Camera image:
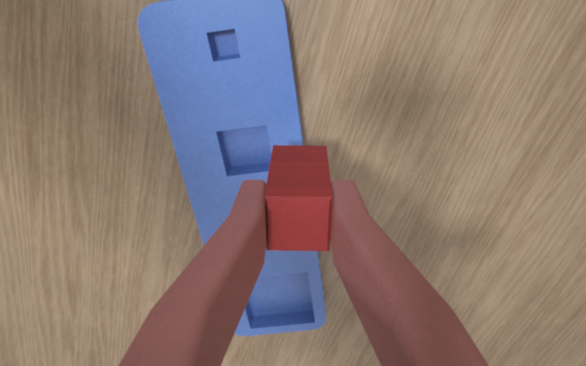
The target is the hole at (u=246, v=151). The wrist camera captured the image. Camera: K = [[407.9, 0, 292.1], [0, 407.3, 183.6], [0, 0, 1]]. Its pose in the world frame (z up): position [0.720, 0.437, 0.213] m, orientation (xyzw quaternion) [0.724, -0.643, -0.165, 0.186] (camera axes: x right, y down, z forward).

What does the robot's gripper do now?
Roll the held square piece 8 degrees counterclockwise, as seen from its rear end. Move the held square piece 26.9 mm left and 10.5 mm farther from the camera. Then push it straight in.

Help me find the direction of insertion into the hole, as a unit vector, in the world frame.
[0.00, 0.00, -1.00]

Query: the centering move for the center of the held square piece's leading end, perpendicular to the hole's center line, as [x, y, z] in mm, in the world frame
[-10.4, 27.0, 0.0]

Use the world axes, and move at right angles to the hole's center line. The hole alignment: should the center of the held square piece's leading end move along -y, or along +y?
+y
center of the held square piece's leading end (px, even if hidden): x=299, y=168
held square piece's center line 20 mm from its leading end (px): x=299, y=189
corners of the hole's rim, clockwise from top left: x=216, y=131, x=266, y=125, x=274, y=170, x=226, y=176
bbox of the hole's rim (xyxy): [216, 125, 274, 176]
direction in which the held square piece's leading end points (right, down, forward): [0.03, -0.48, 0.88]
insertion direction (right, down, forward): [0.00, -0.48, 0.88]
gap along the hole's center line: 34.0 mm
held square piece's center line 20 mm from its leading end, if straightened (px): x=300, y=190
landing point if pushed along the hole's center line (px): x=298, y=139
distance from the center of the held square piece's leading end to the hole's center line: 28.9 mm
